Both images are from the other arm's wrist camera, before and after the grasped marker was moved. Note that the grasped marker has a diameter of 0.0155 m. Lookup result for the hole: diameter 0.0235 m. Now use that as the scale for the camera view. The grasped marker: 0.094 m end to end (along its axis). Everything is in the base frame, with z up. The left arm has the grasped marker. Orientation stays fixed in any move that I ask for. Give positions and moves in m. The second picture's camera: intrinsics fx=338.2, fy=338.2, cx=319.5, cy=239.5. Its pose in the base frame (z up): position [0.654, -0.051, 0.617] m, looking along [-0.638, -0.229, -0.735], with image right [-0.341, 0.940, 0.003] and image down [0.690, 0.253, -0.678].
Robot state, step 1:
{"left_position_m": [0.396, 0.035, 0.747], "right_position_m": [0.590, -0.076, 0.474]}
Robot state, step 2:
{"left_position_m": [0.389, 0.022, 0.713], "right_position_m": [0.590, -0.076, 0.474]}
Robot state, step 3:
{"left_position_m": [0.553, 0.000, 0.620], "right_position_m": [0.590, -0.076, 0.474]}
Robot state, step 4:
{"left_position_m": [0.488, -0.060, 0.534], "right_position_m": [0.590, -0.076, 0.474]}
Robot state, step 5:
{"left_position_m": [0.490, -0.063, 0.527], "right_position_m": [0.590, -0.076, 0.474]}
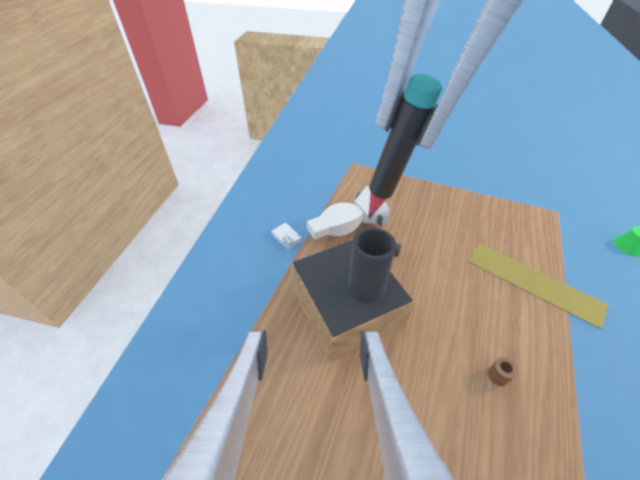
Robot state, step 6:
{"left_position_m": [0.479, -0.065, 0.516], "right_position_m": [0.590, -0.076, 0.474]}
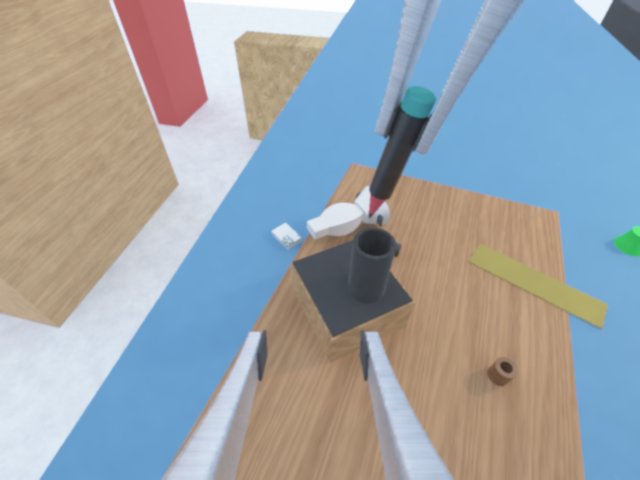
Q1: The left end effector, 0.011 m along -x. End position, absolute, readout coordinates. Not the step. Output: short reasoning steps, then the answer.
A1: Now at [0.479, -0.065, 0.516]
Move by [-0.011, 0.000, 0.000]
x: 0.479 - 0.011 = 0.468
y: -0.065 + 0.000 = -0.065
z: 0.516 + 0.000 = 0.516
Answer: [0.468, -0.065, 0.516]
